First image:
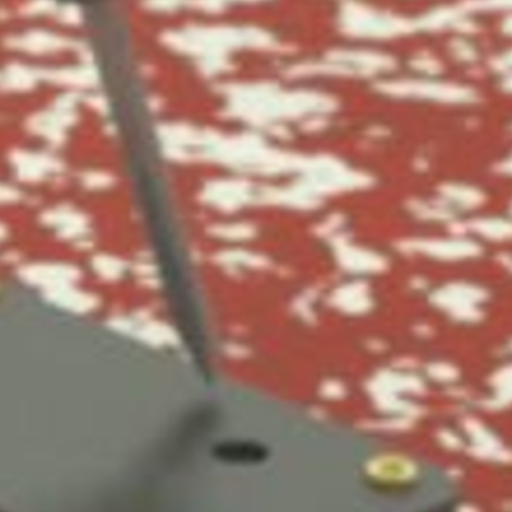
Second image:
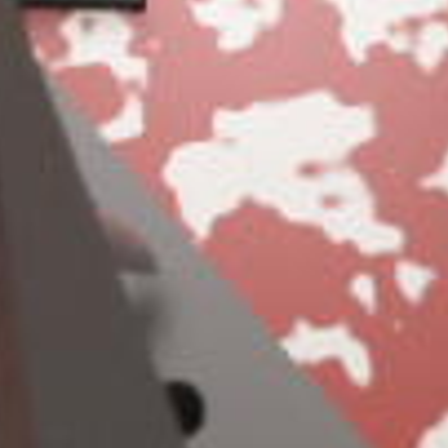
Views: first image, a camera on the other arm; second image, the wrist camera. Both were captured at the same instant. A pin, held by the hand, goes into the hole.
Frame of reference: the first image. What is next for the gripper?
Tilt the pin's rear end 17° right and 4° to the far side, pivoting on its lower end. Shift the pin 2.8 mm right and 11.3 mm to the near side. Then slide it straight in.
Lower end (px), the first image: [211, 384]
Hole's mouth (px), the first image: [240, 451]
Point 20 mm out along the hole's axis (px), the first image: [250, 231]
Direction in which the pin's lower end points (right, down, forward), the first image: [0.19, 0.84, 0.51]
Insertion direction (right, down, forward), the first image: [-0.10, 0.90, 0.42]
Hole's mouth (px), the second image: [176, 409]
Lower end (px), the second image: [156, 271]
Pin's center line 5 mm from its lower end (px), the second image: [133, 254]
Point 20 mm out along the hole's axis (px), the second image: [146, 335]
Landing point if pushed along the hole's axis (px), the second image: [158, 276]
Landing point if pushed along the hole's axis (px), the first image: [210, 397]
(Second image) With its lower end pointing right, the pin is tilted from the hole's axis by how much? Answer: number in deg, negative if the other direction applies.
17
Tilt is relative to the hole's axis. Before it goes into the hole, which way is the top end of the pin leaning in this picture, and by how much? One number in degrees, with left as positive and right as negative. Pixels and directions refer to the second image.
17°
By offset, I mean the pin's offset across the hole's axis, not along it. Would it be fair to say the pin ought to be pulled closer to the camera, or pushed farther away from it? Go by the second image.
pulled
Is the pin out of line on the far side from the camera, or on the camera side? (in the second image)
On the far side from the camera, 11.3 mm.
